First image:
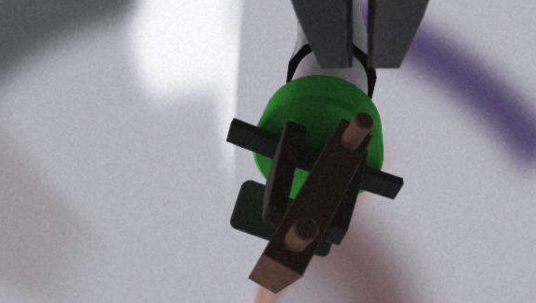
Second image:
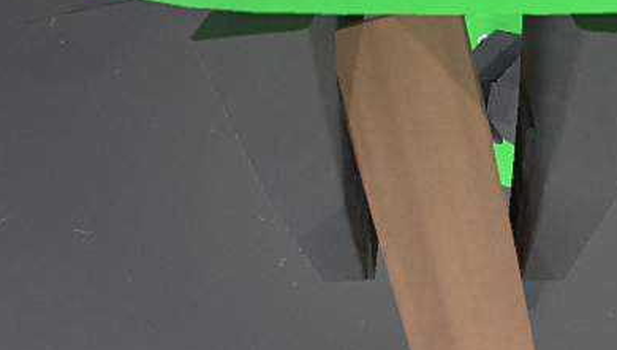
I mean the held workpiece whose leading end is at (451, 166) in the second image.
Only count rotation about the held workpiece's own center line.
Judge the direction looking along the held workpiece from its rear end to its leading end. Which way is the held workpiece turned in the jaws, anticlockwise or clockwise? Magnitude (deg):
Anticlockwise, 13.1°

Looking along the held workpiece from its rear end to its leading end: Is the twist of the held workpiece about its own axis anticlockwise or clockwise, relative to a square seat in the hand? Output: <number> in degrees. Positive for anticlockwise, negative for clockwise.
+13.1
